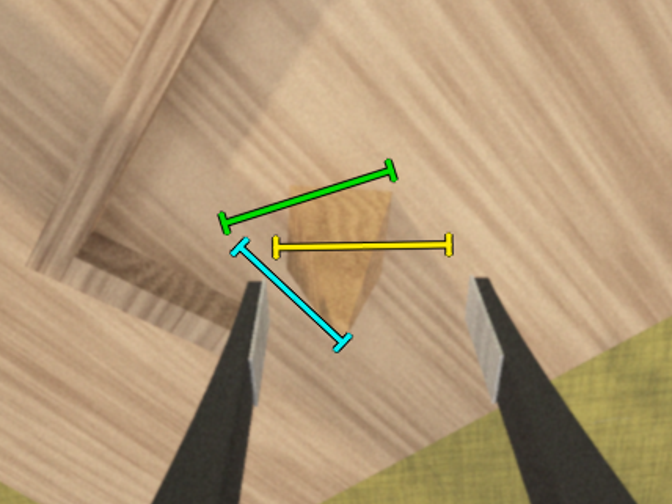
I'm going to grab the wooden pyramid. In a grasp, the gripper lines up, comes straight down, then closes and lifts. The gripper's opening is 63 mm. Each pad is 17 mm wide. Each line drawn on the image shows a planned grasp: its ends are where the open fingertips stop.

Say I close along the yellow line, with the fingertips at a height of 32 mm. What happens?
It's held firmly, and lifts cleanly.
